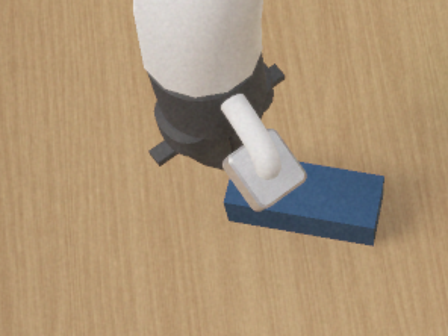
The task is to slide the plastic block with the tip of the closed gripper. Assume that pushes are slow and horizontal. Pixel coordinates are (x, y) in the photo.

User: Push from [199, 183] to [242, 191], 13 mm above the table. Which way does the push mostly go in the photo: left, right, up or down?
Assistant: right

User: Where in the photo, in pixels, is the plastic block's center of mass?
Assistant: [305, 198]

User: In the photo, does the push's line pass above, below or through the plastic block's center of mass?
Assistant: Through it

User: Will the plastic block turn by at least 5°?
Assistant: No
